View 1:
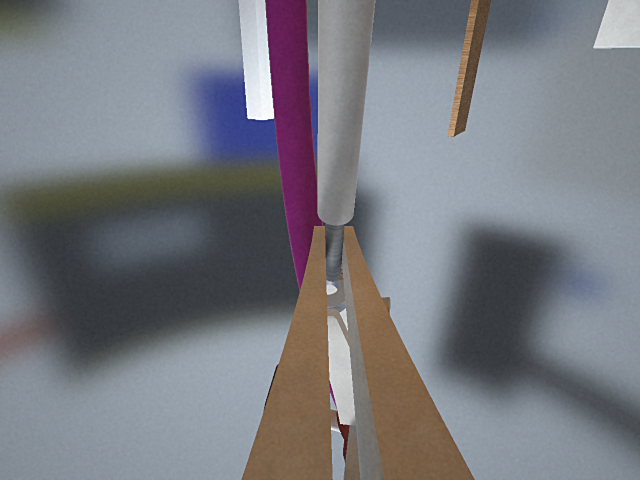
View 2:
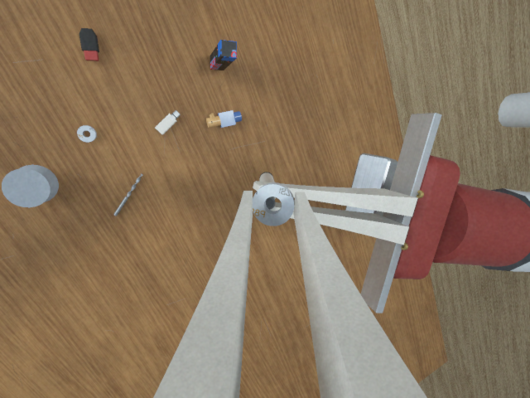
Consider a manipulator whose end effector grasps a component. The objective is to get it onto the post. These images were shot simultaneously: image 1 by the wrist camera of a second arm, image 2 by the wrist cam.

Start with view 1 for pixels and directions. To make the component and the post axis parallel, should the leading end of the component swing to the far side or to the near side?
far side
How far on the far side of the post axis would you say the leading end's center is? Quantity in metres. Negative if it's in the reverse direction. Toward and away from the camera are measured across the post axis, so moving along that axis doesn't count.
-0.0024
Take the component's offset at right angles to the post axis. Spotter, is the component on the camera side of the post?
Yes
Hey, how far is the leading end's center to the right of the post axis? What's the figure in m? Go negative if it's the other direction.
-0.0013
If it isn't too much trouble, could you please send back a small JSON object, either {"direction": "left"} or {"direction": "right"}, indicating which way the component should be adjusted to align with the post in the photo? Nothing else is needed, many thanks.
{"direction": "right"}
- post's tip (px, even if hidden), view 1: (332, 276)
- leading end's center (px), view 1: (328, 285)
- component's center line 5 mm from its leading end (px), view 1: (328, 291)
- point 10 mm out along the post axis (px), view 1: (331, 290)
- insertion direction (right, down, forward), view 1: [0.01, -0.69, -0.73]
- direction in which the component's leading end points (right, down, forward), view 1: [-0.02, -0.59, -0.80]
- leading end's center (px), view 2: (274, 202)
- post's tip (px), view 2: (268, 203)
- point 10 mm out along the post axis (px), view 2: (269, 207)
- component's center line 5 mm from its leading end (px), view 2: (273, 204)
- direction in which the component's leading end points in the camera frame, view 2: [0.12, -0.18, 0.98]
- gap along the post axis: 0.0029 m
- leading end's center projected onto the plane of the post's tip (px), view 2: (273, 201)
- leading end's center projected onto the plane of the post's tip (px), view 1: (328, 280)
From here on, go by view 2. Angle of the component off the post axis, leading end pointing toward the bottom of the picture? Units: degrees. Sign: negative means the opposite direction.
0
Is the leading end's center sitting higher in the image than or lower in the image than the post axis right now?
higher
